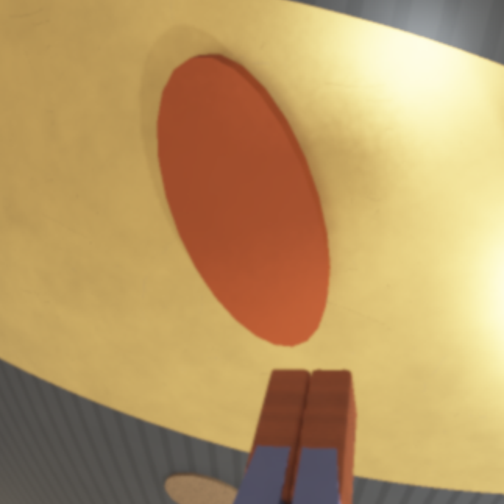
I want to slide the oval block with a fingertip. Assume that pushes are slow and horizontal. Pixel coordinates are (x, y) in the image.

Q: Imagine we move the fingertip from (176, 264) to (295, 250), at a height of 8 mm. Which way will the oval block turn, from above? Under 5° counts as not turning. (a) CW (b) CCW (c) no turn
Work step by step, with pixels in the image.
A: In the image, it goes mostly right.
The center of mass is at (246, 215).
The push's line passes below the center of mass.
Pushing right, below the center of mass, turns it counterclockwise.
Answer: b
